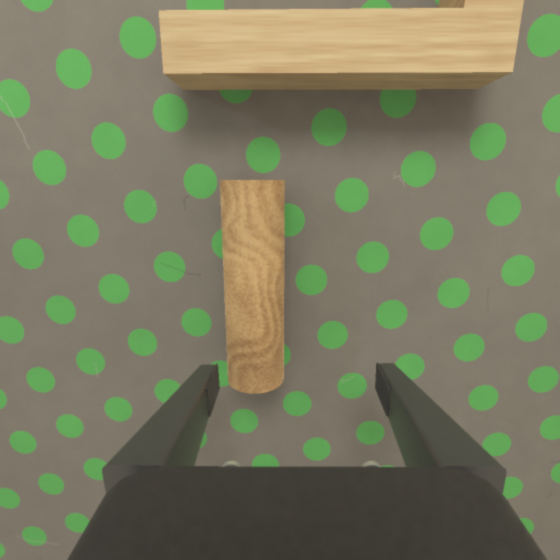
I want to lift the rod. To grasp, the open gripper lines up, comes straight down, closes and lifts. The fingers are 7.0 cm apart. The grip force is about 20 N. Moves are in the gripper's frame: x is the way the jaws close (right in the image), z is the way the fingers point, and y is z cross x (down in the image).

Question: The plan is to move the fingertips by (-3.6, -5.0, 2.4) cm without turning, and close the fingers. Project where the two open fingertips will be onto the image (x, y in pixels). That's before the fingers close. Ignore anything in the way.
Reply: (147, 257) and (292, 255)

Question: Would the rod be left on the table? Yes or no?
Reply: No

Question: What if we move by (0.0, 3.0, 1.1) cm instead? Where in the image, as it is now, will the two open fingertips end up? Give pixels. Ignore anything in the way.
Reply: (227, 417) and (367, 417)

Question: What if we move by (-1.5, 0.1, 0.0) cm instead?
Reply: (185, 378) and (341, 377)

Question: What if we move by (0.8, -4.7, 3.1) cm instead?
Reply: (241, 259) and (383, 256)

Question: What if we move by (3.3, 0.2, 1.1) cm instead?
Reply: (291, 366) and (440, 366)

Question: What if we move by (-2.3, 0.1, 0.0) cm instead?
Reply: (169, 377) and (324, 376)

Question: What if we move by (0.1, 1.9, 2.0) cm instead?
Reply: (230, 389) and (366, 388)

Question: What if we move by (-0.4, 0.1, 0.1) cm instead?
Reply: (209, 376) and (364, 375)
